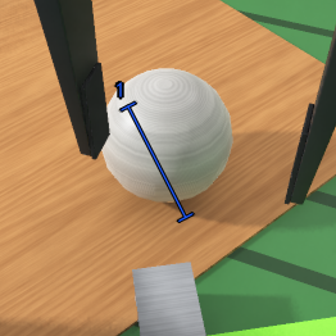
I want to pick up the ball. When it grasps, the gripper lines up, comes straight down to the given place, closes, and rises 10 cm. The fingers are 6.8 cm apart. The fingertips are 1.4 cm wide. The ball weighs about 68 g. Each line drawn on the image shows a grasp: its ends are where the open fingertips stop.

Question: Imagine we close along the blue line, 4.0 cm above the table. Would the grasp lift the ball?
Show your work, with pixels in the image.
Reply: Open fingertips: (128, 106) and (185, 217)
Way in: a finger hits the ball at (140, 75).
Answer: No
